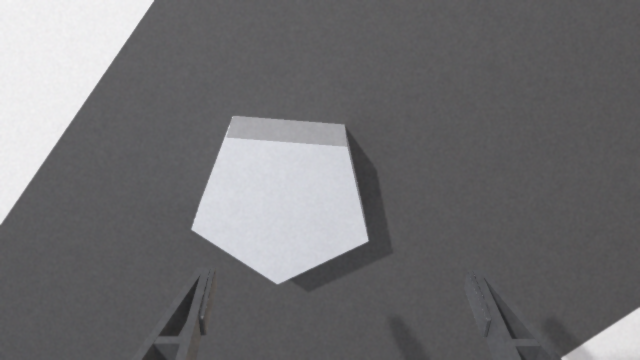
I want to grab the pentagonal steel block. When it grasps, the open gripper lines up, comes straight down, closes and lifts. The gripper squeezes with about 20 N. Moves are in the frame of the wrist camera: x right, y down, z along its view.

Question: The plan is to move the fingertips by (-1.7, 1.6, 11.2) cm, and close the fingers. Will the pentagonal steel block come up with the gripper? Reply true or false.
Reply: false

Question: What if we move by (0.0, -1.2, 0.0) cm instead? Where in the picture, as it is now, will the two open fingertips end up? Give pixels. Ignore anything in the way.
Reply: (216, 233) and (465, 235)

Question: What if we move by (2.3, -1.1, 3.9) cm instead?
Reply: (303, 225) and (499, 227)

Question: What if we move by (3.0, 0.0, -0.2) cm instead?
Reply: (324, 278) and (575, 280)

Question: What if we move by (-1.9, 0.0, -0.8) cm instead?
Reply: (135, 282) and (400, 284)
